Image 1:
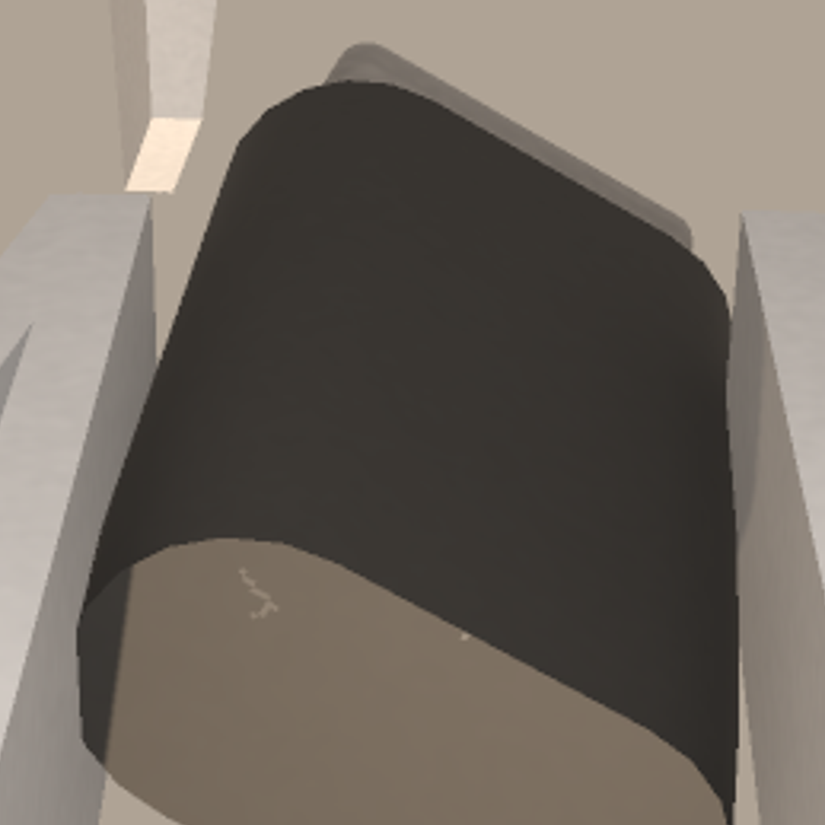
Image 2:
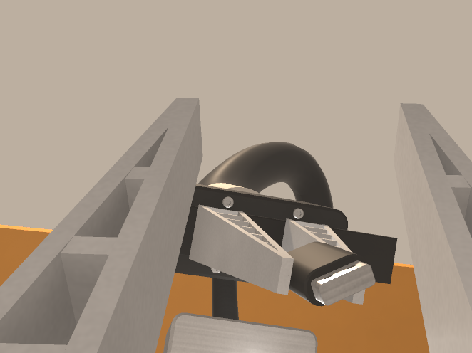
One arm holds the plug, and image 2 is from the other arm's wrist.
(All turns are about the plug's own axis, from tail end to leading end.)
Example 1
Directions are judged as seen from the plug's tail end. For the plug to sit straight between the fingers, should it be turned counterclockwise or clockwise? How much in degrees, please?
29° counterclockwise
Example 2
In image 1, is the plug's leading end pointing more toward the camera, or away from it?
away
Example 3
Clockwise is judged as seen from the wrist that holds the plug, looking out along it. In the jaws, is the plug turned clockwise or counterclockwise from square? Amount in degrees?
29° clockwise
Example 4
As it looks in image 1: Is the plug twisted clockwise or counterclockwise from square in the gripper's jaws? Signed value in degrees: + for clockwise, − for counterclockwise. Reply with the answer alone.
29
